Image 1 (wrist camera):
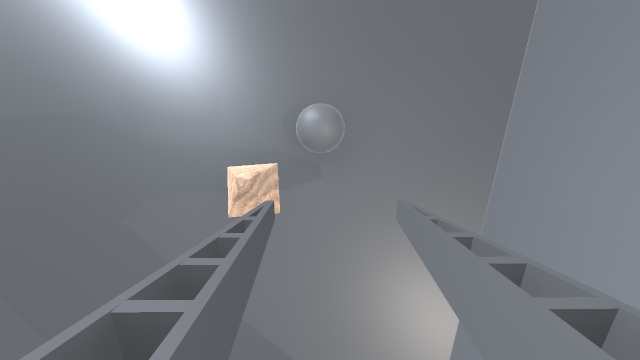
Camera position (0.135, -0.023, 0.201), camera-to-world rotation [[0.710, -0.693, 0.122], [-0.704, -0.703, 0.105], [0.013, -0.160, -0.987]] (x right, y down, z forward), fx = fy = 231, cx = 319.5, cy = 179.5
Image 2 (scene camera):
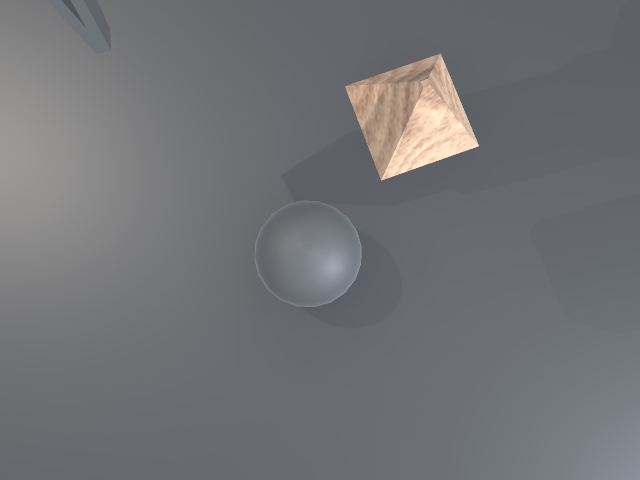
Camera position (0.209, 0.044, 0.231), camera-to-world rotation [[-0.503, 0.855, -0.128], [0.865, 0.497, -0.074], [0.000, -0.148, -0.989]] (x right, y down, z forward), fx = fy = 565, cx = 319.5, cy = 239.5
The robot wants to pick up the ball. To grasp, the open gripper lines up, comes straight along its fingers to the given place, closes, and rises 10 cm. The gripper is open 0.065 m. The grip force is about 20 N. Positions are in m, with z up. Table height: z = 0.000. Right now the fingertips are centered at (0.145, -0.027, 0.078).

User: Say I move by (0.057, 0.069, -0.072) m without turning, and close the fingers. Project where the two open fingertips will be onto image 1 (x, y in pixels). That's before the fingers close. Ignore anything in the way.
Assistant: (282, 112) and (355, 112)

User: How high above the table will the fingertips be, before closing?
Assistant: 0.006 m

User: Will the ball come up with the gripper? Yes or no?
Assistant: Yes

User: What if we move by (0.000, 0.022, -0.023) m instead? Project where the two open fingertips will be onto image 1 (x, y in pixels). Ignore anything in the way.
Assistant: (257, 186) and (358, 186)

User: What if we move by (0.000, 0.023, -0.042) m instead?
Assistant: (263, 188) and (353, 188)

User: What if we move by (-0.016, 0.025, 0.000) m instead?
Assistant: (219, 197) and (341, 197)

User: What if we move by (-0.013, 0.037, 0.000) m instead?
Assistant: (210, 177) and (331, 177)
